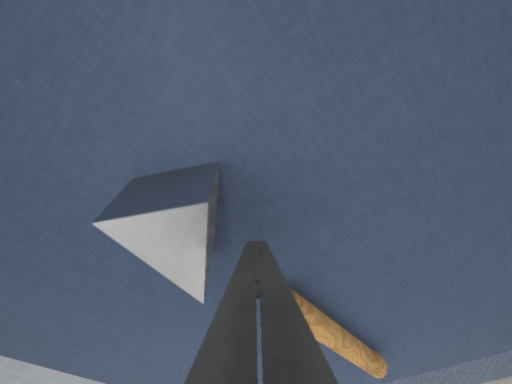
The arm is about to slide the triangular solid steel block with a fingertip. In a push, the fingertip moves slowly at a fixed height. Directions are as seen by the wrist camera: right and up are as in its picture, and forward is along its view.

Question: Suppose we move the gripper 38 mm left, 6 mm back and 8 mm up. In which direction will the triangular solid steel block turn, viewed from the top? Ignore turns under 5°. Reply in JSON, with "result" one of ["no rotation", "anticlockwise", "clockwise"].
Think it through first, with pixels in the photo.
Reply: The push goes from [256, 242] to [193, 232].
In the photo, it goes mostly left.
The center of mass is at [182, 223]. Projected to the push's height, it's at [187, 210].
The push's line passes below the center of mass.
Pushing left, below the center of mass, turns it clockwise.
Answer: {"result": "clockwise"}
